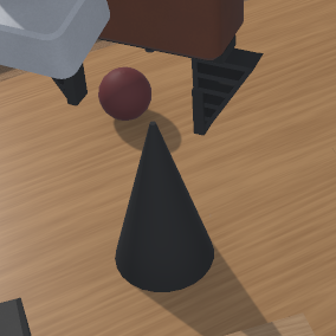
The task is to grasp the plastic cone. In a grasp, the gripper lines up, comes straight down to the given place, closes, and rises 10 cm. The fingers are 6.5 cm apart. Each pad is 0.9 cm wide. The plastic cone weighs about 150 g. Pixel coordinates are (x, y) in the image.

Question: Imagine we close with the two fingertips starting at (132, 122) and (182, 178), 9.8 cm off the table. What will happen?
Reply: It's held firmly, and lifts cleanly.
